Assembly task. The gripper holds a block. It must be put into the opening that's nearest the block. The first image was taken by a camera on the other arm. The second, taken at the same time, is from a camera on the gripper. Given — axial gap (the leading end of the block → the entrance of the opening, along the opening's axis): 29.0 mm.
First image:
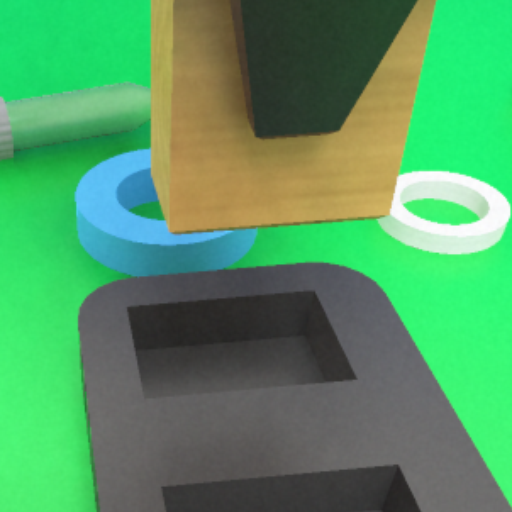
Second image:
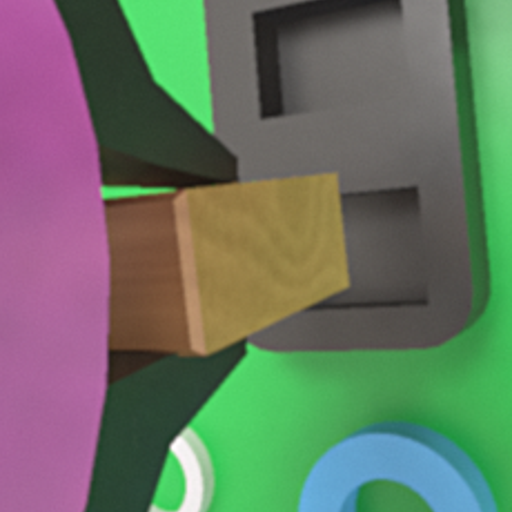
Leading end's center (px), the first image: [262, 199]
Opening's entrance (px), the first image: [235, 341]
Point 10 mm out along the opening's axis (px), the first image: [240, 292]
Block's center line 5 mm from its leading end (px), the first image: [265, 164]
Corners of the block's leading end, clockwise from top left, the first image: [158, 182], [339, 168], [378, 218], [175, 234]
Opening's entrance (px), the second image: [344, 251]
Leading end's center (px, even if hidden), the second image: [266, 234]
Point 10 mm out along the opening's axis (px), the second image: [321, 254]
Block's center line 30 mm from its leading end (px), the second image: [141, 266]
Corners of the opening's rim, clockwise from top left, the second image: [266, 201], [418, 185], [429, 305], [275, 312]
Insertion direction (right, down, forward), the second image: [0.37, 0.01, 0.93]
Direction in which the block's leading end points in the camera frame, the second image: [0.36, -0.08, 0.93]
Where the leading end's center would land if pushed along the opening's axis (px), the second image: [341, 229]
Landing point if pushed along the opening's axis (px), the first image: [241, 358]
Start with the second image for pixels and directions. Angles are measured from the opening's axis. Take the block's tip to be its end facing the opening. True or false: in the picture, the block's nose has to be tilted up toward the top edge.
False
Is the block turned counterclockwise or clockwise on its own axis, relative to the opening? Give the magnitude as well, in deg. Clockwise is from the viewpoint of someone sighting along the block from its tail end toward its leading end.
Clockwise, 1°
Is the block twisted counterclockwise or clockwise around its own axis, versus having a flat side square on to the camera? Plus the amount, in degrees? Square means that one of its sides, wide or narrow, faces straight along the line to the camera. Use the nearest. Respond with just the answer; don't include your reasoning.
Clockwise, 9°
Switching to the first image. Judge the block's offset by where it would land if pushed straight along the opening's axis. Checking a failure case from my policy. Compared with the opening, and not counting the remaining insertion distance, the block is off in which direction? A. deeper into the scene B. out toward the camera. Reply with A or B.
B
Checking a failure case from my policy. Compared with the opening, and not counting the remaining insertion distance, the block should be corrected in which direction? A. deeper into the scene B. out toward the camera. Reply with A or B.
A
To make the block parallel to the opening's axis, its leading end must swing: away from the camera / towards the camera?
Away
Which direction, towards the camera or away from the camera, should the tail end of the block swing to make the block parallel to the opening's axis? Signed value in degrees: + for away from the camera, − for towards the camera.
-5
